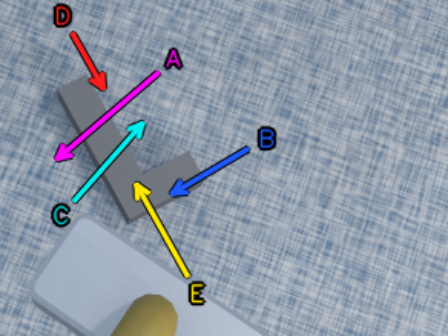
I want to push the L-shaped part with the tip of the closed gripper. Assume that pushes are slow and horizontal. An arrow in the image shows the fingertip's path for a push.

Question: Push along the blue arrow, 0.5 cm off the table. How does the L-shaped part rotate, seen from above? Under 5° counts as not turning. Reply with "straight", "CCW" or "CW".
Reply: CW
